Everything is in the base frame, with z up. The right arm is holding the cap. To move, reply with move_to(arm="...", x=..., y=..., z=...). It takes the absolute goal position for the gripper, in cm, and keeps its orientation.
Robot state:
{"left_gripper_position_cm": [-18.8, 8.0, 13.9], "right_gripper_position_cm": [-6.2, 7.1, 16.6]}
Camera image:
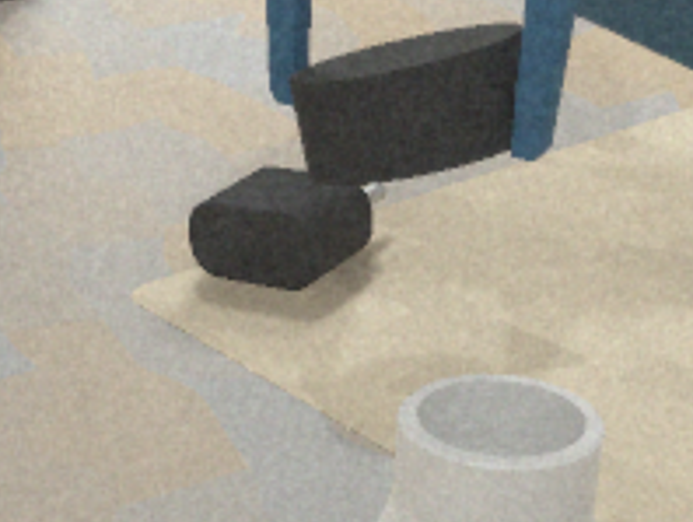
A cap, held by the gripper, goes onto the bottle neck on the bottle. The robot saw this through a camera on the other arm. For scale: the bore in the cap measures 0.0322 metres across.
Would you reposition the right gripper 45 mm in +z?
move_to(arm="right", x=-6.2, y=7.1, z=21.1)
